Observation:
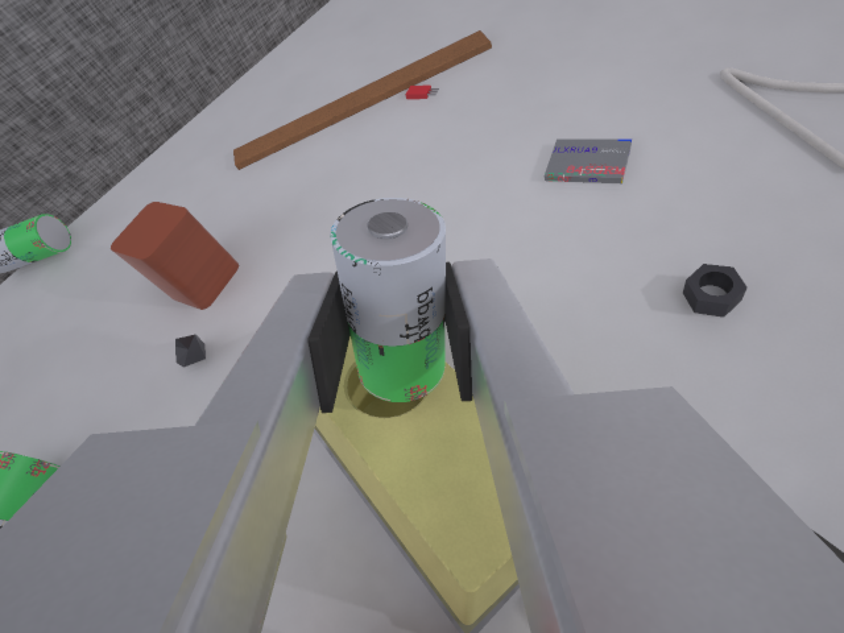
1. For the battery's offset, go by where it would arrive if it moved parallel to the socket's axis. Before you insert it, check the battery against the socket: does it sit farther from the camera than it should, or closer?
Closer
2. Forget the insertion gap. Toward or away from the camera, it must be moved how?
Away from the camera
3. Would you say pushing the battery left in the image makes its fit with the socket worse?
No
